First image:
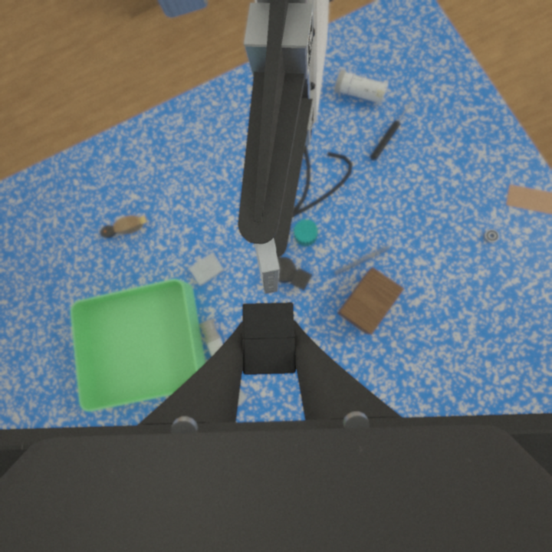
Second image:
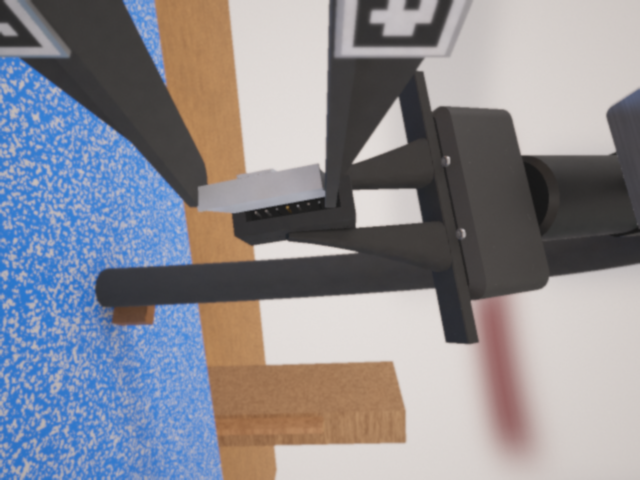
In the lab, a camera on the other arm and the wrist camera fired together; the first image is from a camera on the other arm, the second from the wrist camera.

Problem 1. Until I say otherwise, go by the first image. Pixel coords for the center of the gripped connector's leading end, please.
(271, 283)
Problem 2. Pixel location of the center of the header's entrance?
(267, 307)
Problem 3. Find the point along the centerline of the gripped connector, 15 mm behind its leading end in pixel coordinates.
(264, 251)
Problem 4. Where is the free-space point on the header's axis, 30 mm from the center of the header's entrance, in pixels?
(266, 238)
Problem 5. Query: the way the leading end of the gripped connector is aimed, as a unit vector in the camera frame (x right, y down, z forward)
[0.20, 0.94, -0.28]
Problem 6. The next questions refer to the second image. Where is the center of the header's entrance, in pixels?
(292, 205)
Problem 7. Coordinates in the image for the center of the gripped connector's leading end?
(280, 195)
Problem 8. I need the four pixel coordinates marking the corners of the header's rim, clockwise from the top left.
(244, 204), (338, 189), (341, 207), (246, 222)
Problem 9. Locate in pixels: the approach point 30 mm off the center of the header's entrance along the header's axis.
(277, 182)
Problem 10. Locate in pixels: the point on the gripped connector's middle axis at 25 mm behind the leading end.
(258, 188)
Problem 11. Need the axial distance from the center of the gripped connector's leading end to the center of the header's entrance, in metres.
0.0106 m
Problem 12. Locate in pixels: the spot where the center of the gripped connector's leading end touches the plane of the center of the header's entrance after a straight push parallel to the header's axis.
(285, 202)
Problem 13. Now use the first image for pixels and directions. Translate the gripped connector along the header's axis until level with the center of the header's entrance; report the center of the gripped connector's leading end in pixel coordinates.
(271, 308)
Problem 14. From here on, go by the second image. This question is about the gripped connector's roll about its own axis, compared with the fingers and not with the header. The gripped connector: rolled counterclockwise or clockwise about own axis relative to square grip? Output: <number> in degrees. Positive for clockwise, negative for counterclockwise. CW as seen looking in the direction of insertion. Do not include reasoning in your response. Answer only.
-9.6
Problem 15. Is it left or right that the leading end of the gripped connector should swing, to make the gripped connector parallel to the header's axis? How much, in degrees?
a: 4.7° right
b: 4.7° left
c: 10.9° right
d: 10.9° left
b
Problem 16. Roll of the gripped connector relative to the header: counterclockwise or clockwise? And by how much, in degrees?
Counterclockwise, 0.1°
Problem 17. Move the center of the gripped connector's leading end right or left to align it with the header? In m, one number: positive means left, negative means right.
-0.0026
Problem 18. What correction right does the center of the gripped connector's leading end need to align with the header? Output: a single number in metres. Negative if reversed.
0.0026
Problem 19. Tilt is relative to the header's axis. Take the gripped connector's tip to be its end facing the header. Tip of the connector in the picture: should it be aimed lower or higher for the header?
lower
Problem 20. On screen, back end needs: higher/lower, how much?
Higher, 10.9°
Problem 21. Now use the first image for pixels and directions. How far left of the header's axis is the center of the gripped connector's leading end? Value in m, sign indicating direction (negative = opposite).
-0.0016
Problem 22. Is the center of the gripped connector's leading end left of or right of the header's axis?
Right
